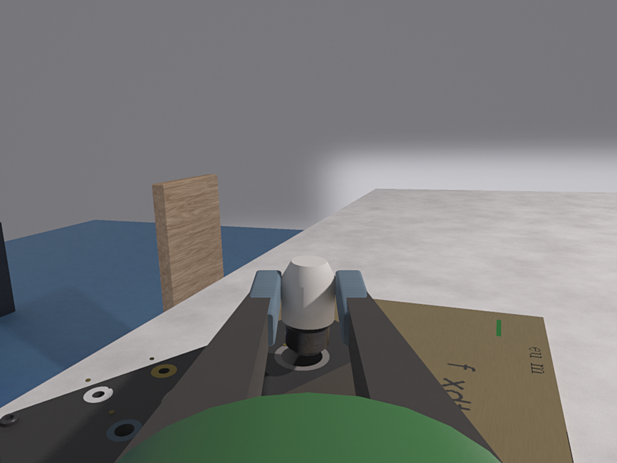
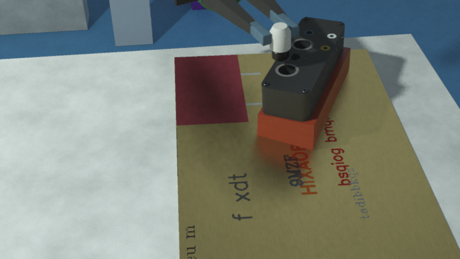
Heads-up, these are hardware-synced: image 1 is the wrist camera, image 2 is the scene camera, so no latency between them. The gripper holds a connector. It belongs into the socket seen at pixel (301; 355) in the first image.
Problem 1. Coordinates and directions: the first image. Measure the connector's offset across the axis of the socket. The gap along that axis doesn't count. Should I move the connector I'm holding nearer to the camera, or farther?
I should move it farther.
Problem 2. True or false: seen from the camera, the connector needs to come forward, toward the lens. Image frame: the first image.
False
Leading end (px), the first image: [306, 348]
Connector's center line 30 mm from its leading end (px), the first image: [308, 280]
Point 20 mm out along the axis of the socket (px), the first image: [302, 314]
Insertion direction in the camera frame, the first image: [-0.02, 0.97, 0.26]
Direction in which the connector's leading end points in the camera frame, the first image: [-0.02, 0.97, 0.26]
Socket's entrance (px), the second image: [287, 69]
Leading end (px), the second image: [280, 58]
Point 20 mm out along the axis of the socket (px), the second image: [287, 53]
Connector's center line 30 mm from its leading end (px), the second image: [280, 33]
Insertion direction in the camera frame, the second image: [0.06, 0.77, 0.63]
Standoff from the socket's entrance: 9.3 mm
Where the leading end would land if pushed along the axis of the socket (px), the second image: [280, 66]
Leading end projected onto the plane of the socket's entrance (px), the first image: [306, 367]
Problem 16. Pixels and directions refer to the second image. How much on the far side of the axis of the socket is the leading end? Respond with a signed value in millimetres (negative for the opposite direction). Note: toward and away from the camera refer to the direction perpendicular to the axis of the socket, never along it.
7.6
